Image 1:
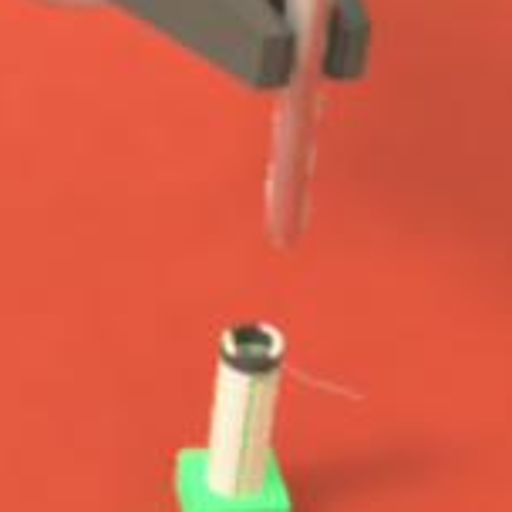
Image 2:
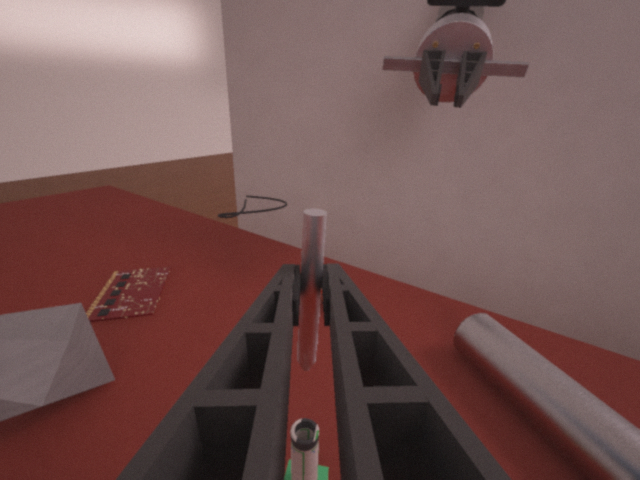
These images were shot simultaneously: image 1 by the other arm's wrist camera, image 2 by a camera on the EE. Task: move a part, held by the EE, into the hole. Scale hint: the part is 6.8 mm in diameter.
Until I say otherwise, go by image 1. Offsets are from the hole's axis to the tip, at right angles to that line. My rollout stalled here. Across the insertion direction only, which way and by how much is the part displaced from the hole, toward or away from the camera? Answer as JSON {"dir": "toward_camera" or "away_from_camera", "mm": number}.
{"dir": "toward_camera", "mm": 5.3}
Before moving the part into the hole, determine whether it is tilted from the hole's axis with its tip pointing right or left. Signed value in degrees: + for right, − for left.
2
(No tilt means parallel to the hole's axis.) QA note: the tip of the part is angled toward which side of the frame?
Right
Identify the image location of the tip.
(283,241)
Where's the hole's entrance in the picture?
(253,339)
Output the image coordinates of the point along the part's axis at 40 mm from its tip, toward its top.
(307,21)
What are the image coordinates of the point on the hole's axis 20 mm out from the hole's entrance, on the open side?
(266,245)
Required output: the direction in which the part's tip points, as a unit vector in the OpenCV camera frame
[-0.03, 0.70, 0.71]
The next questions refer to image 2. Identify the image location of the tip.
(306,367)
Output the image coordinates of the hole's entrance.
(304,430)
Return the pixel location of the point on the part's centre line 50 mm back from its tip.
(313,240)
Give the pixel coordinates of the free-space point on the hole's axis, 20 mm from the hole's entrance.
(305,390)
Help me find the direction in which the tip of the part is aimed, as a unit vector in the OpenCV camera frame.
[-0.06, 0.92, 0.39]
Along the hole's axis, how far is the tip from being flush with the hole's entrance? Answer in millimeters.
24.8 mm
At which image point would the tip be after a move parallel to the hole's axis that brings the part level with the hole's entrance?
(305,415)
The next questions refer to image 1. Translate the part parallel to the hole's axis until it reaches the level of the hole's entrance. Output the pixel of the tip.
(266,359)
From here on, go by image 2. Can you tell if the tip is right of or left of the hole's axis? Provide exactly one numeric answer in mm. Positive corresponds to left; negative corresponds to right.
-0.2
